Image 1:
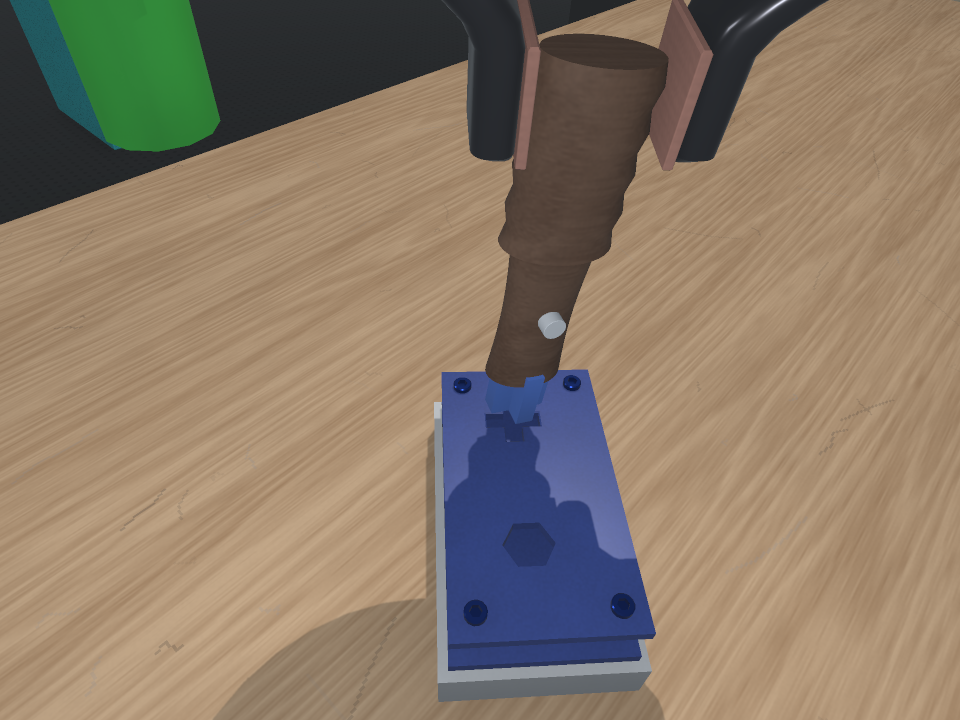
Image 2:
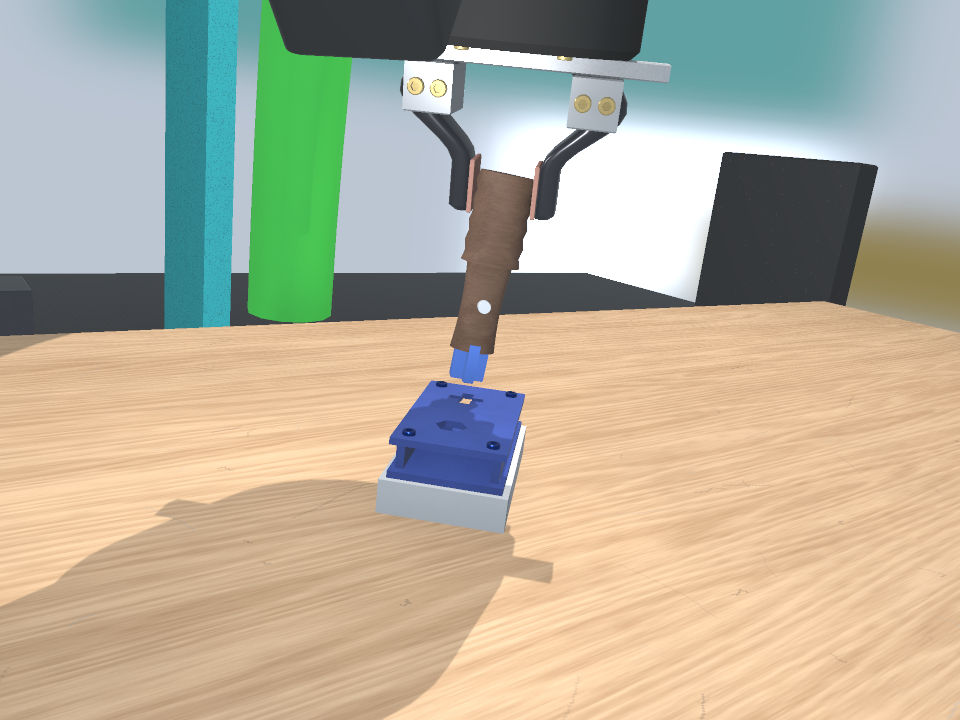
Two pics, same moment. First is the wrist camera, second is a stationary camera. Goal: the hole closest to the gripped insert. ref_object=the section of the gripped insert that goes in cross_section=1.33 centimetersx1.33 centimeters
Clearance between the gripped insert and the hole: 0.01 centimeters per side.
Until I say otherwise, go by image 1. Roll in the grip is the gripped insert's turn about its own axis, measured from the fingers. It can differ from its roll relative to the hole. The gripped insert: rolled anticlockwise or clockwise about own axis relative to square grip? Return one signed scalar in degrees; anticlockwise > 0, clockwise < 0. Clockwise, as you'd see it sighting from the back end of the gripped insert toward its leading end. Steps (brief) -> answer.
Across its leading end, its midline runs from (488, 407) to (536, 398)
Square in the fingers, that would run from (487, 401) to (538, 403)
So it's rolled about 16° anticlockwise
Final answer: 16

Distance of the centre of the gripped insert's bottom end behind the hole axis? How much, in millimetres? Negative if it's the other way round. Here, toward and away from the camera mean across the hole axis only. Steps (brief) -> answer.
Image 1: leading end at (513, 402), hole at (513, 419)
Image 2: leading end at (465, 378), hole at (466, 398)
Let g be the gap along the axis, d the offset away from image 1's camera, and s the offset to the right in image 1
s ≈ -0.5 mm
In image 1 it looks 4.0 mm out along the axis: 0.64 g + 0.77 d = 4.0
In image 2 it looks 7.9 mm out along the axis: 0.95 g + 0.29 d - 0.1 s = 7.9
Solving: g = 8.9 mm, d = -2.2 mm
Final answer: -2.2

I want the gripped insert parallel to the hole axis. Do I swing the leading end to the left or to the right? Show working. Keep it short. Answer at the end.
Leading end at (513, 402)
50 mm back along its center line: (559, 226)
If it were straight, that would be at (533, 225)
The difference has a component of 25.6 px to the right
At about 5.44 px/mm, that's 25.6 / 5.44 = 4.7 mm
Its back end leans asin(4.7 / 50) = 5° that way, so its leading end points to the left
Final answer: Right

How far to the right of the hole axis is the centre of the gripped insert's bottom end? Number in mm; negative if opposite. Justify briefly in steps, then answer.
Leading end at (513, 402), hole at (513, 419)
Gap along the axis ≈ 8.9 mm
Pushed straight in, it lands at (510, 425)
Its miss has a component of 1.8 px to the left
Scale that way ≈ 3.95 px/mm
Offset = 1.8 / 3.95 = 0.5 mm
Final answer: -0.5

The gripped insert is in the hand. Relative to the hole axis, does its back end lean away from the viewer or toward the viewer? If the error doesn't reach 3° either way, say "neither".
neither

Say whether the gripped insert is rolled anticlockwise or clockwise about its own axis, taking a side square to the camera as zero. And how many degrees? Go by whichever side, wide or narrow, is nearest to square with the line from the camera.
33° anticlockwise

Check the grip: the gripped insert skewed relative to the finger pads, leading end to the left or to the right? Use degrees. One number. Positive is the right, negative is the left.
-5

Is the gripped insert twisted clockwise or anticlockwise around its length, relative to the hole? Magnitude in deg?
16° anticlockwise

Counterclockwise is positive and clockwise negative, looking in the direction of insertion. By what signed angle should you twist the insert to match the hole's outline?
-16°
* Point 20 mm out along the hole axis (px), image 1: (519, 364)
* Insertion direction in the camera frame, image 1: [-0.04, 0.70, 0.71]
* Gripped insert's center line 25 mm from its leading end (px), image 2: (478, 318)
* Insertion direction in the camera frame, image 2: [-0.11, 0.96, 0.26]
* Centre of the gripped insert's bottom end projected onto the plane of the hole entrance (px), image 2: (463, 399)

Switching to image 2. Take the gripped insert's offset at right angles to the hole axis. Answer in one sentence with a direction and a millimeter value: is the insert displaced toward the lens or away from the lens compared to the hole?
It is displaced 1.9 mm toward the lens.

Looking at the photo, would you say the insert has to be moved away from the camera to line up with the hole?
Yes
